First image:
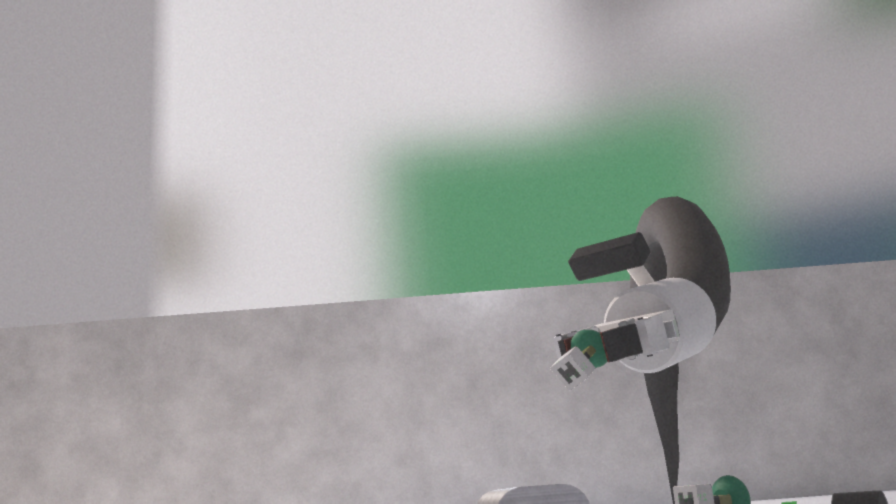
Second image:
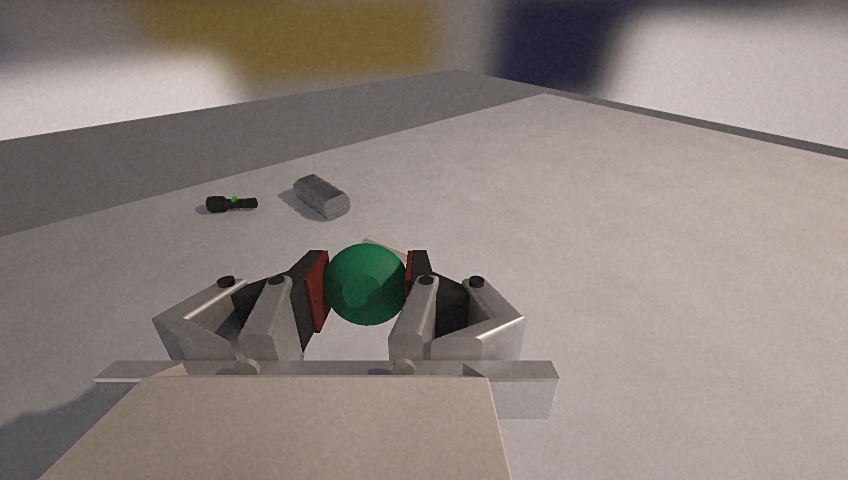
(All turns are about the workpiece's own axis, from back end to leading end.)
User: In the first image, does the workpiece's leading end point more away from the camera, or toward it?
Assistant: toward
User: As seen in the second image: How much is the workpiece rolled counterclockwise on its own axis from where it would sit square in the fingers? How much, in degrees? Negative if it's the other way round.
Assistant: -22
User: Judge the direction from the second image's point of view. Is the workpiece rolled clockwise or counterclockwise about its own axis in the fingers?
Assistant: clockwise
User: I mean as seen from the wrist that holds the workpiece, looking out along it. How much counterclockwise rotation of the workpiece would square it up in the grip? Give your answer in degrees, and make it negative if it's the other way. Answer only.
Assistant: 22
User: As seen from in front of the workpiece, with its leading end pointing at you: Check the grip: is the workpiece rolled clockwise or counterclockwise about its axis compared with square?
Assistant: counterclockwise
